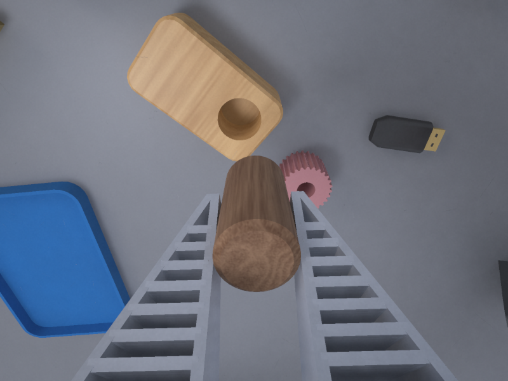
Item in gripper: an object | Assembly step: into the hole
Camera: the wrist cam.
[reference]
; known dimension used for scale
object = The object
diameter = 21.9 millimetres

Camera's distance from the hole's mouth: 17.9 cm

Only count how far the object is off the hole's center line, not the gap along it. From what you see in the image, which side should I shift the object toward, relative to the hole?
The left

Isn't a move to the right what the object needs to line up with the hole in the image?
No
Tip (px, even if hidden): (255, 181)

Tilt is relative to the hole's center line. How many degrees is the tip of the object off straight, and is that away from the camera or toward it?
6°, away from the camera

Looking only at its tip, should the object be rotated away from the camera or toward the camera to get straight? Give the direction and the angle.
Toward the camera, 6°
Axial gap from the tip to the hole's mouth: 59.8 mm
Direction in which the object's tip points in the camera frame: [-0.01, -0.42, 0.91]
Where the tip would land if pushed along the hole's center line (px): (253, 126)

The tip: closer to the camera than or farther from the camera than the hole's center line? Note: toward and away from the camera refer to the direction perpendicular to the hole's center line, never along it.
Farther
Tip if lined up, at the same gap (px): (235, 173)
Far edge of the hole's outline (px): (239, 140)
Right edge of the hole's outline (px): (261, 120)
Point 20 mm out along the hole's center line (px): (238, 133)
